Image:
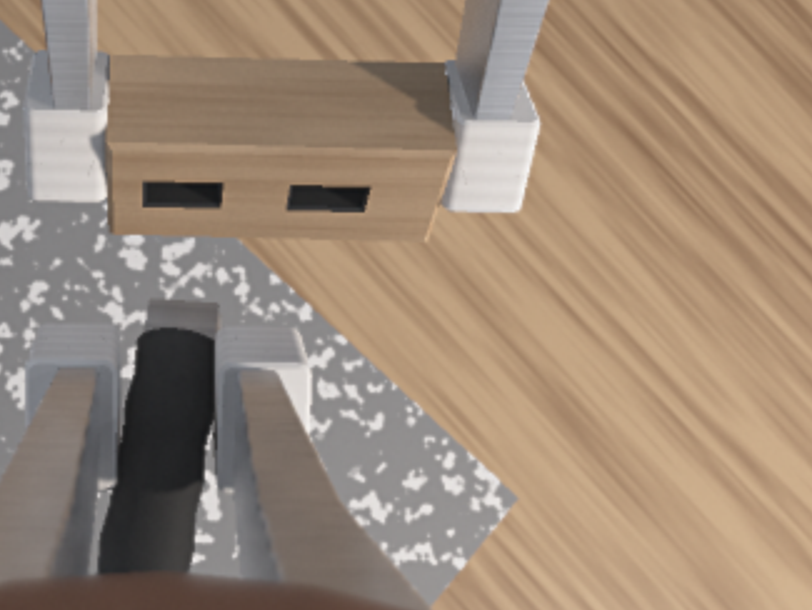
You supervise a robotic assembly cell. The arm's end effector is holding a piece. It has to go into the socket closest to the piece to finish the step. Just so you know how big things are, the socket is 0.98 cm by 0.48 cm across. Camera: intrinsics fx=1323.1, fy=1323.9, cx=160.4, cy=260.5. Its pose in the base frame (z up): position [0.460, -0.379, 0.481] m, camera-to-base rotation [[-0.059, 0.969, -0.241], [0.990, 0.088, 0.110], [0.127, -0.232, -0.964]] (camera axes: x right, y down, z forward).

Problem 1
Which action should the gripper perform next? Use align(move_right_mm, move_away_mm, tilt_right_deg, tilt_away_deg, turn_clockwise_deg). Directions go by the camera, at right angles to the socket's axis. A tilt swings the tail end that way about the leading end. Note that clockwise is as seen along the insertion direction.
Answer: align(-0.6, -6.6, 8, -1, 7)

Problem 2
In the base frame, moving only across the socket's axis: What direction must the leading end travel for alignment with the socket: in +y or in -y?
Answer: -y

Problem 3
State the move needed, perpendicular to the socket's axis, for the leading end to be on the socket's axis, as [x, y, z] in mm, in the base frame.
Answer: [-2.3, -1.6, 6.0]

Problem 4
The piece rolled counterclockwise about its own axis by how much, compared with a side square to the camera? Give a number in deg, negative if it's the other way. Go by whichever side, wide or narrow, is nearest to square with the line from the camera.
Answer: 9.7

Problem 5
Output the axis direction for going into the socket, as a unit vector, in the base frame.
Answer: [-0.94, 0.01, -0.35]

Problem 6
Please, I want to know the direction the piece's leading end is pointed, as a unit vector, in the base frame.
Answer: [-0.94, 0.14, -0.31]

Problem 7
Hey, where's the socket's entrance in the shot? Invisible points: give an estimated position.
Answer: (182, 195)

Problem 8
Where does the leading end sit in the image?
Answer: (186, 308)

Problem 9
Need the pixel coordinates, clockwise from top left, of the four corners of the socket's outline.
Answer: (145, 183), (219, 185), (217, 206), (145, 205)

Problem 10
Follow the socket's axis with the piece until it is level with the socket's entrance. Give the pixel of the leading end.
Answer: (186, 224)

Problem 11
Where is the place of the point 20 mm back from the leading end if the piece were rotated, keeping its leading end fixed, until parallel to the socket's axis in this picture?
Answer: (184, 445)
